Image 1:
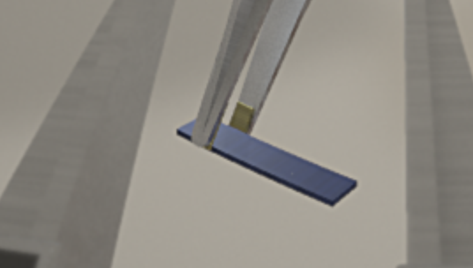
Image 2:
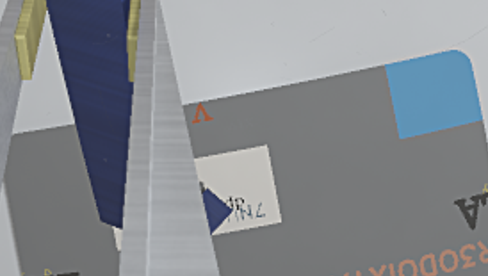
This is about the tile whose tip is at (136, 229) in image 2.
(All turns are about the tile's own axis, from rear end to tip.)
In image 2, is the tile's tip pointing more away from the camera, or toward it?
away
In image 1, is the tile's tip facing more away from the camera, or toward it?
toward
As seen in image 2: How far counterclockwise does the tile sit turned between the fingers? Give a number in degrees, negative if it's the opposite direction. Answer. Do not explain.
-29
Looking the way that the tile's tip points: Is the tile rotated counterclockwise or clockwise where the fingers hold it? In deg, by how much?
clockwise, 29 degrees
